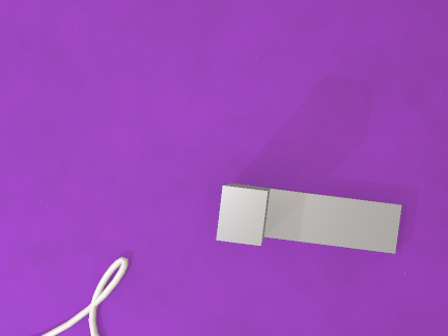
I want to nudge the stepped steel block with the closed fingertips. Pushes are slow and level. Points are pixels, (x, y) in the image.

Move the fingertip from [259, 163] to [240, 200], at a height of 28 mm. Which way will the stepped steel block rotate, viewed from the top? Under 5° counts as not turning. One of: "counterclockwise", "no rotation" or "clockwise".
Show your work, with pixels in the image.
In the image, it goes mostly down.
The center of mass is at [279, 215].
The push's line passes left of the center of mass.
Pushing down, left of the center of mass, turns it counterclockwise.
Answer: counterclockwise
